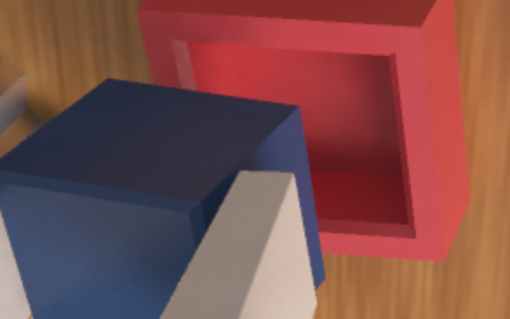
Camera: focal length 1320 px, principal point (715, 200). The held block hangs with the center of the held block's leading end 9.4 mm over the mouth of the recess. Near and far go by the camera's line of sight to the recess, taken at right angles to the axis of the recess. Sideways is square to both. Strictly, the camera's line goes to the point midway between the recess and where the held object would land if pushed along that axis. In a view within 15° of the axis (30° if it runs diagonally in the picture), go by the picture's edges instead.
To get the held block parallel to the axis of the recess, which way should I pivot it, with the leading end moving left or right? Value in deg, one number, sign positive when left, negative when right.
7
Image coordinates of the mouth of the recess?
(298, 142)
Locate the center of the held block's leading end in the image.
(223, 177)
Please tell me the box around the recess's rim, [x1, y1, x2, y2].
[182, 47, 406, 230]
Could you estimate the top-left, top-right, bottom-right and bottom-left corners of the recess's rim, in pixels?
(182, 47), (385, 60), (406, 230), (218, 217)
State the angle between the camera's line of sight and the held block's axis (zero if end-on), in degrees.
45 degrees
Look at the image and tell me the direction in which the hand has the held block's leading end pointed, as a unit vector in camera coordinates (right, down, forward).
[0.22, -0.52, 0.83]
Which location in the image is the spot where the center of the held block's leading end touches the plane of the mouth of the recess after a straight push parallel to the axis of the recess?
(250, 139)
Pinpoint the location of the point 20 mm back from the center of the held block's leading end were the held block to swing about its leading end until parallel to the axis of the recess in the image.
(157, 270)
